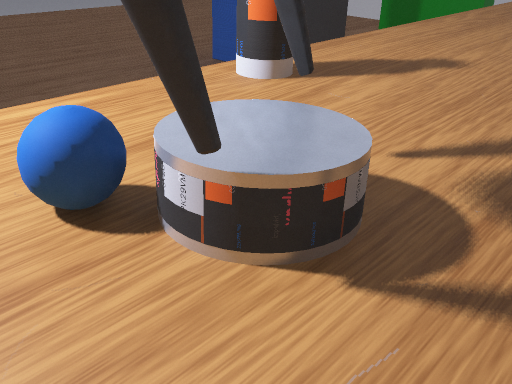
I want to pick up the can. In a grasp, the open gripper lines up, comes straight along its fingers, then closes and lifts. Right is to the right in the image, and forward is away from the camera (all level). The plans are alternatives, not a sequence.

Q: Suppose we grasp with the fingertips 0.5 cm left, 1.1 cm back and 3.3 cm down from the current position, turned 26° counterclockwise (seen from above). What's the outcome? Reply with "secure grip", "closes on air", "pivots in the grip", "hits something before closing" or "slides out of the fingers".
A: secure grip

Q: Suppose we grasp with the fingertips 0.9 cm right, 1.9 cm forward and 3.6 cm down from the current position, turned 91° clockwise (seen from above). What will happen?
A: It slips out as the fingers close.

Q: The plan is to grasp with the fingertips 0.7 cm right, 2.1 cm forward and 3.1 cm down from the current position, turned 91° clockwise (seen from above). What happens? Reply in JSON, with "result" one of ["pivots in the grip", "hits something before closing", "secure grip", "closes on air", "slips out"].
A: {"result": "slips out"}

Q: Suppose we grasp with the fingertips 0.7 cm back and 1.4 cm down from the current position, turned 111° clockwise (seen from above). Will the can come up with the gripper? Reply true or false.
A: true

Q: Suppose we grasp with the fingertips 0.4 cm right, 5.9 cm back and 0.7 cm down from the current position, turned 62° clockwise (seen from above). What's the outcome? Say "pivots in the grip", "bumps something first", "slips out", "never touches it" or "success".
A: never touches it

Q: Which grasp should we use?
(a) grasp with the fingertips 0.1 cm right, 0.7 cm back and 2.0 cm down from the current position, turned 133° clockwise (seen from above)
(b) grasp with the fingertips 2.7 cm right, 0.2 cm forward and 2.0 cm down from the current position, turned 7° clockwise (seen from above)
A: (a)
